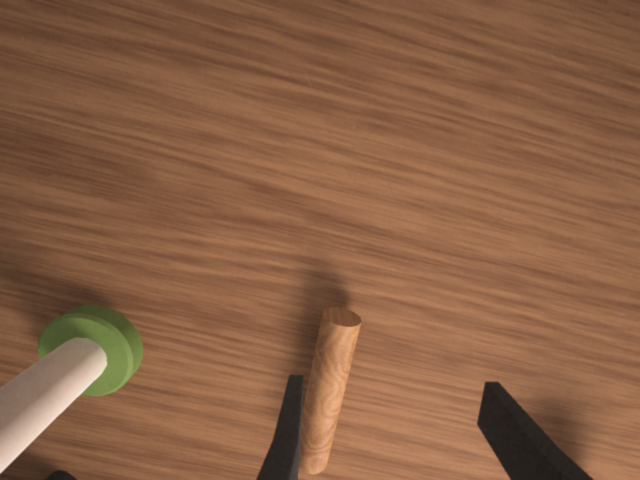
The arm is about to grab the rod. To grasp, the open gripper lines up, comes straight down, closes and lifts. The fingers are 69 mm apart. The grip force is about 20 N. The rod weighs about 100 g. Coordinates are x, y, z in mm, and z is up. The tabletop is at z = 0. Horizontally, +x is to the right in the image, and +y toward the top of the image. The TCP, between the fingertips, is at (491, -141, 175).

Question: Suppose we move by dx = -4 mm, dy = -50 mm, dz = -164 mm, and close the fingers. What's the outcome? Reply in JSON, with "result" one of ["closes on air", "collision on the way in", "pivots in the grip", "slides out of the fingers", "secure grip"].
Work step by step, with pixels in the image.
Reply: Open fingertips: (309, 314) and (382, 316)
Their height above the table: 11 mm
Way in: clear.
The fingers overlap it by 25 mm from their tips.
Width at the pads: 37 mm
Once gripped, the pads press on it about 5° from head-on.
Weight: about 100 g
Center of mass: (325, 391), 79 mm horizontally from the middle of where it's gripped
The pads can hold that.
Answer: {"result": "secure grip"}

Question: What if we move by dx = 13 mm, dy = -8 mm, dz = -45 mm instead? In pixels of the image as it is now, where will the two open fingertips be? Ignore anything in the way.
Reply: (332, 348) and (460, 352)

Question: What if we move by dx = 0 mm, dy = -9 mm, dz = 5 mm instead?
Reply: (302, 428) and (484, 434)

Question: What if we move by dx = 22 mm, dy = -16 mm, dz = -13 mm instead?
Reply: (353, 406) and (509, 411)

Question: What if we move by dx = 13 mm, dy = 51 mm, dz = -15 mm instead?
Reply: (335, 261) and (510, 267)
